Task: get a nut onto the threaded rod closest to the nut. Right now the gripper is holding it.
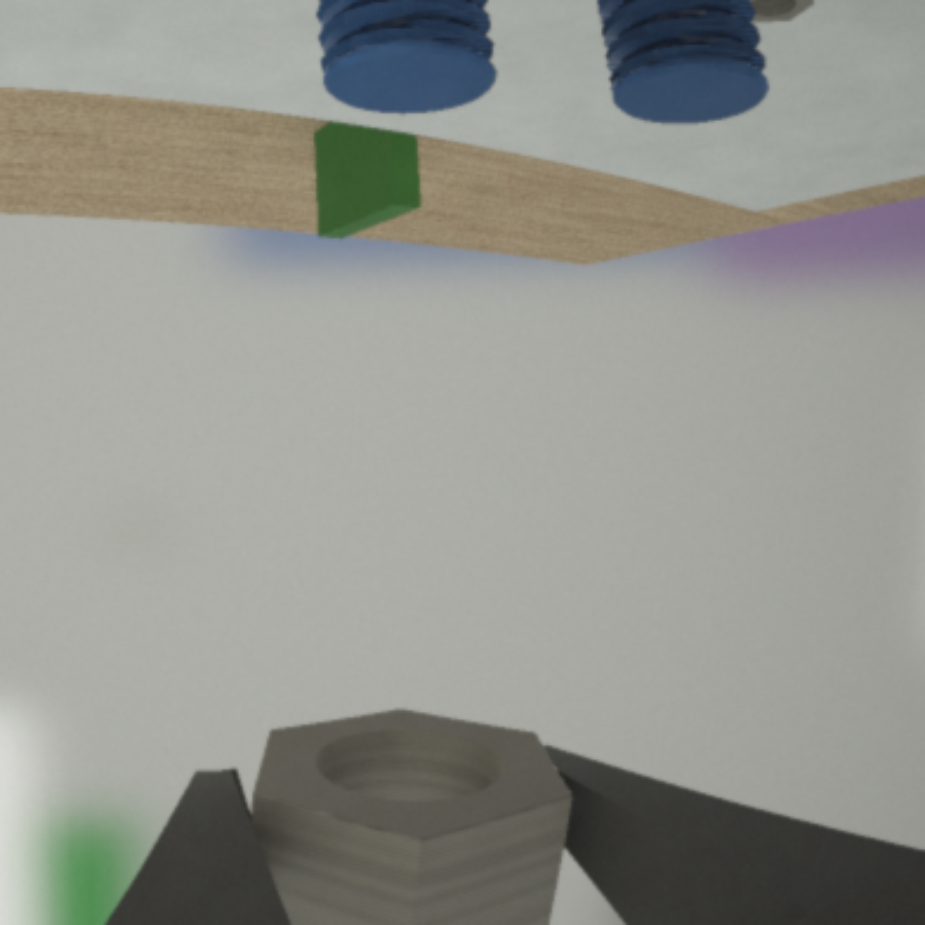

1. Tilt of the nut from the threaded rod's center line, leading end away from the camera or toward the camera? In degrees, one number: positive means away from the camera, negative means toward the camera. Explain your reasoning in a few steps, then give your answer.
Leading end at (409, 762)
20 mm back along its center line: (395, 893)
If it were straight, that would be at (395, 893)
The difference has a component of 0.0 px toward the camera
At about 3.62 px/mm, that's 0.0 / 3.62 = 0.0 mm
Its back end leans asin(0.0 / 20) = 0° that way
Final answer: 0
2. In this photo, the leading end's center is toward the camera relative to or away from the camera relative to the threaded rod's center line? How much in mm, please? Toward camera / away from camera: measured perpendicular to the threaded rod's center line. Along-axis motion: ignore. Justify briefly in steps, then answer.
Leading end at (409, 762), threaded rod at (410, 86)
Gap along the axis ≈ 87.3 mm
Pushed straight on, it lands at (409, 80)
Its miss has a component of 6.1 px toward the camera
Scale that way ≈ 2.82 px/mm
Offset = 6.1 / 2.82 = 2.2 mm
Final answer: toward, 2.2 mm
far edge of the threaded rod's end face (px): (412, 113)
